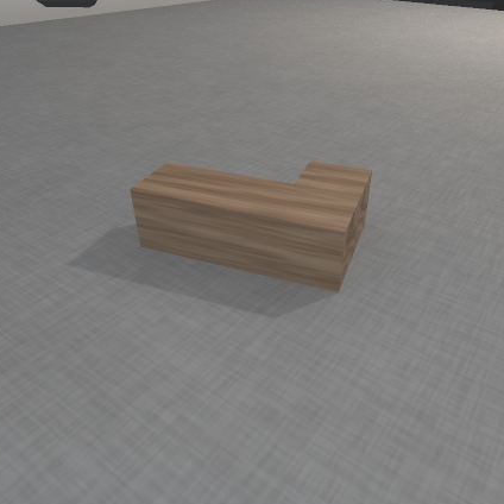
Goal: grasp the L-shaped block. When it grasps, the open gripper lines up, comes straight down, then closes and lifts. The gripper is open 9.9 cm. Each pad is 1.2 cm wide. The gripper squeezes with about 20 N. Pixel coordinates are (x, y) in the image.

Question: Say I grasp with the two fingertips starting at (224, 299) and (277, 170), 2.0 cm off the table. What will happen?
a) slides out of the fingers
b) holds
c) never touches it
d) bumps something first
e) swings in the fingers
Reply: b
